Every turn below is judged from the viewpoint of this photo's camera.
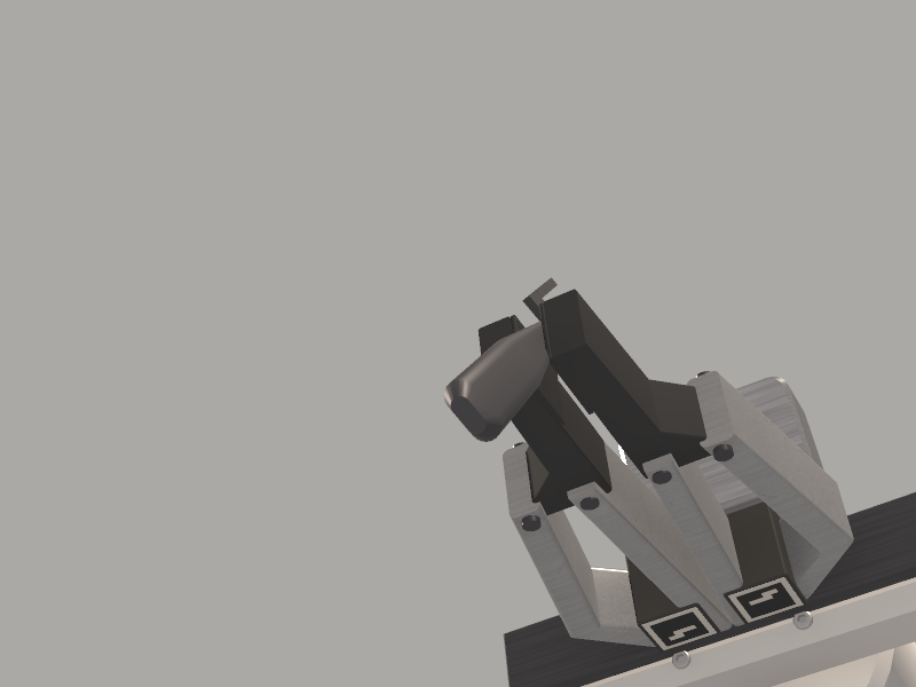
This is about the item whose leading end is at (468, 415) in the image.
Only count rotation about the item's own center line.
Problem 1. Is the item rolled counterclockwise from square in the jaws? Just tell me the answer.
Yes
